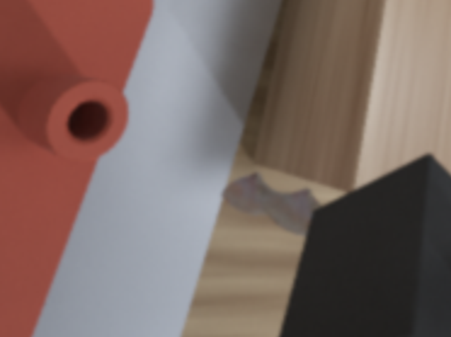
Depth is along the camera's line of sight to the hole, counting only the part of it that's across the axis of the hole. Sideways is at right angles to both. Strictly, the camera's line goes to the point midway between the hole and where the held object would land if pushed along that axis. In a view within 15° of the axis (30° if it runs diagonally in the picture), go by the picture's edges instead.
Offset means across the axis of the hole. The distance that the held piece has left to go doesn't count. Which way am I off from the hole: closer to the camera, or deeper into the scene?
Deeper into the scene.
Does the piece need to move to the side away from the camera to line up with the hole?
No
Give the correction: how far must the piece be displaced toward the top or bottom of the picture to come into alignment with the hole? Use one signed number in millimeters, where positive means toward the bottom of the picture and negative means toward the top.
-2.7 mm
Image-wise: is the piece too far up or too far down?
Too far down
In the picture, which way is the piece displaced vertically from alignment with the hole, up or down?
Down
